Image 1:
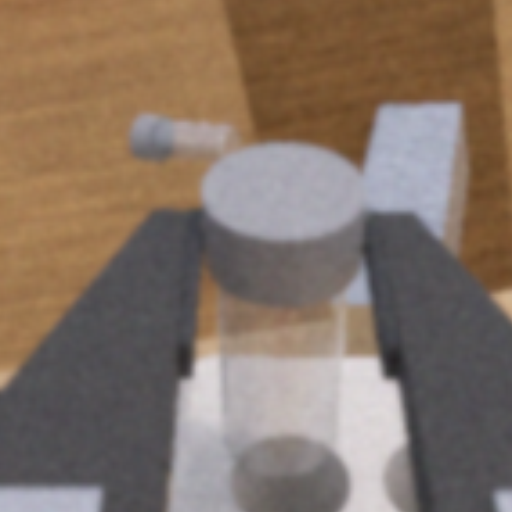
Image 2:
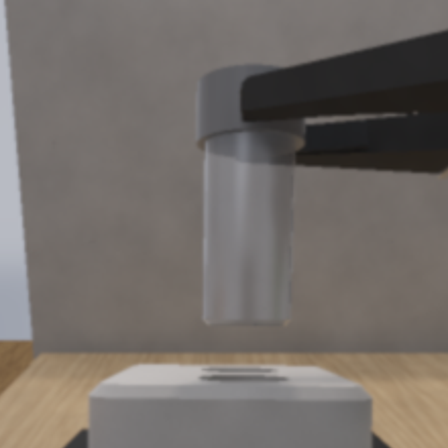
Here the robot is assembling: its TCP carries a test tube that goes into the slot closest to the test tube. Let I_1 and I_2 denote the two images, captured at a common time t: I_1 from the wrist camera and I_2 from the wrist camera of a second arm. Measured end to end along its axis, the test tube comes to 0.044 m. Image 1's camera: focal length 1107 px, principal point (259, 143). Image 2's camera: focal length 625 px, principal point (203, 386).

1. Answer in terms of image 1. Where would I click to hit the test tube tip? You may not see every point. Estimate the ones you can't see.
(280, 434)
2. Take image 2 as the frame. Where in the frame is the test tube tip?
(246, 324)
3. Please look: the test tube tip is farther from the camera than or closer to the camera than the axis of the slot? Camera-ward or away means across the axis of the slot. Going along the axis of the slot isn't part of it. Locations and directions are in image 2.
Closer
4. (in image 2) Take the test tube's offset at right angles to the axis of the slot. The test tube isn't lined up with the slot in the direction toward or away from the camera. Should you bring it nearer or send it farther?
Farther
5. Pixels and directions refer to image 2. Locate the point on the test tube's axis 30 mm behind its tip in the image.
(249, 163)
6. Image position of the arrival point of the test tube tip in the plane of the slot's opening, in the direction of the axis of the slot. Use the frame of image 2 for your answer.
(245, 378)
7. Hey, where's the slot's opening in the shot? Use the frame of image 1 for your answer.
(290, 481)
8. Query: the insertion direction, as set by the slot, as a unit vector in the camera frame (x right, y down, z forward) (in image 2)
[-0.01, 1.00, 0.10]
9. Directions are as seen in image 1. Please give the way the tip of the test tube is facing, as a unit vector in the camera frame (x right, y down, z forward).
[0.00, 0.83, 0.55]
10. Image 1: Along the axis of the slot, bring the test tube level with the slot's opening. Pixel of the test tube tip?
(278, 482)
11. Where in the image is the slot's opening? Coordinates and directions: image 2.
(243, 378)
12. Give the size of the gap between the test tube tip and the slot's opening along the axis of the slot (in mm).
10.5 mm
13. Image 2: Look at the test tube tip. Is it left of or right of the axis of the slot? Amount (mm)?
Right, 0.4 mm
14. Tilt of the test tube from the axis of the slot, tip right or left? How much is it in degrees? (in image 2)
0°
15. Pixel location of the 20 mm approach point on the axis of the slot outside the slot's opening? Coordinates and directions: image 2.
(245, 275)
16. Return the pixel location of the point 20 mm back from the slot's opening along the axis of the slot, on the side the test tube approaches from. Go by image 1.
(295, 386)
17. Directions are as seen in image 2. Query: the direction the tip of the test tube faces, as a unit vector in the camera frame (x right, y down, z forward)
[-0.01, 0.99, 0.11]
